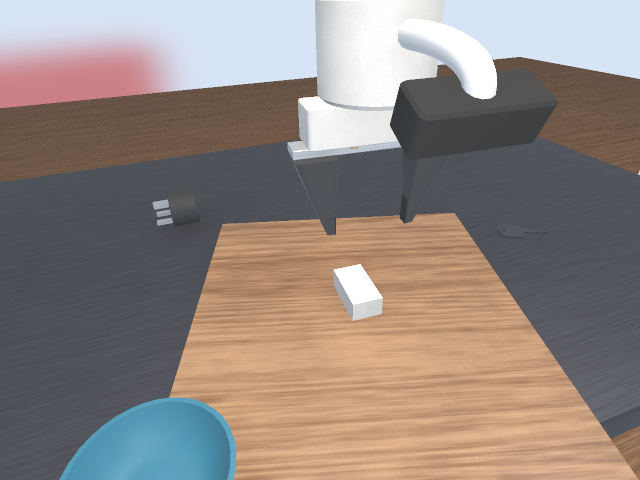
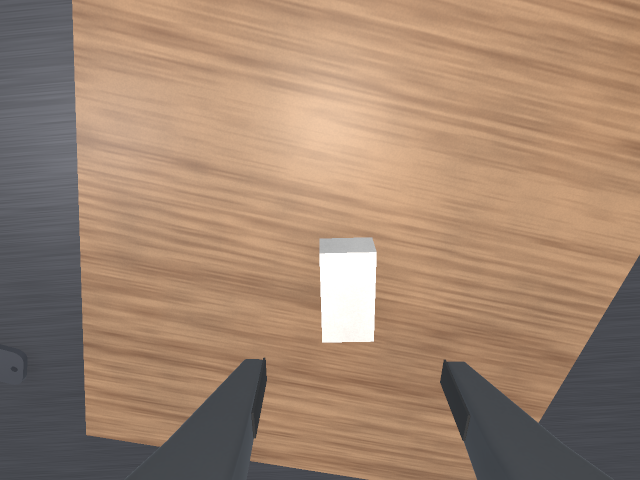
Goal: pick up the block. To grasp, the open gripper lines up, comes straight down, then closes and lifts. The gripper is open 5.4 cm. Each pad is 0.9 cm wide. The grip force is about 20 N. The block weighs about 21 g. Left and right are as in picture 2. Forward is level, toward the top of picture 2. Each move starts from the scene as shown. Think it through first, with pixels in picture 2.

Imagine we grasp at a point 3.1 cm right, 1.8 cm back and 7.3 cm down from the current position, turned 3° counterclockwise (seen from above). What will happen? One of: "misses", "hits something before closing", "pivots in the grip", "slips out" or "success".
Open fingertips: [349, 298] and [456, 294]
Their height above the table: 1.0 cm
Way in: a finger hits the block at [349, 314].
Answer: hits something before closing

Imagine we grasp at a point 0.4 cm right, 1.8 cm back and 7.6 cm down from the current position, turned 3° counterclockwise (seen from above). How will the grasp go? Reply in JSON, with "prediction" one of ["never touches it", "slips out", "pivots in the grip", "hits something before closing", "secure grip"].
Open fingertips: [296, 294] and [402, 291]
Their height above the table: 0.7 cm
Way in: clear.
The fingers overlap it by 1.1 cm from their tips.
Width at the pads: 2.5 cm
Once gripped, the pads press on it head-on.
Weight: about 21 g
Center of mass: [346, 290], 0.3 cm horizontally from the middle of where it's gripped
The pads can hold that.
Answer: {"prediction": "secure grip"}
